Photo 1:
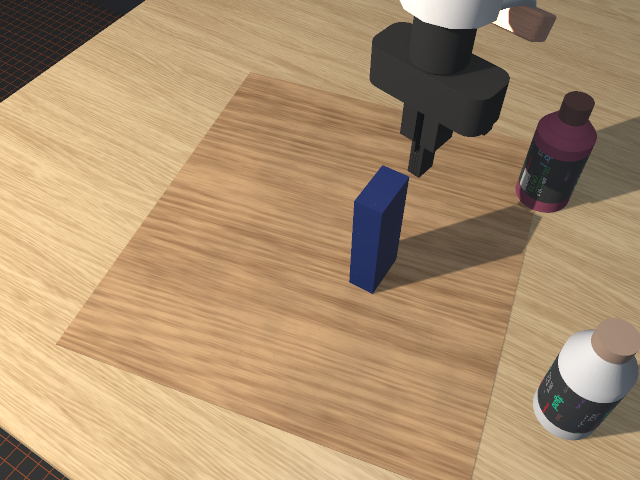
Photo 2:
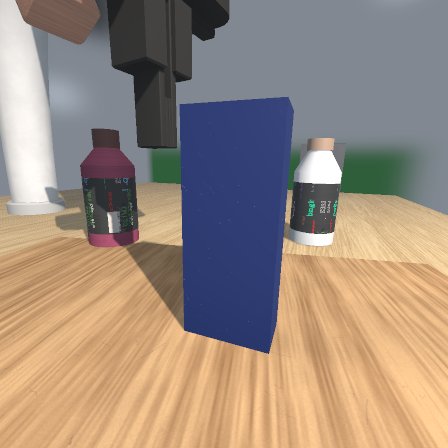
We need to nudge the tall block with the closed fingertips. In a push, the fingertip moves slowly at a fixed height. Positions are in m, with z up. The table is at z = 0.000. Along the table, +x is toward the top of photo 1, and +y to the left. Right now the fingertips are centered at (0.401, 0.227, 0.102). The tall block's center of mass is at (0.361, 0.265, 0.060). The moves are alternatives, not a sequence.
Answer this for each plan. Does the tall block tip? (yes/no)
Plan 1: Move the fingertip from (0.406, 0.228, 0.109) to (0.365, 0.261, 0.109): yes
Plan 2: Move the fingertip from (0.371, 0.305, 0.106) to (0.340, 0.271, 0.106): yes
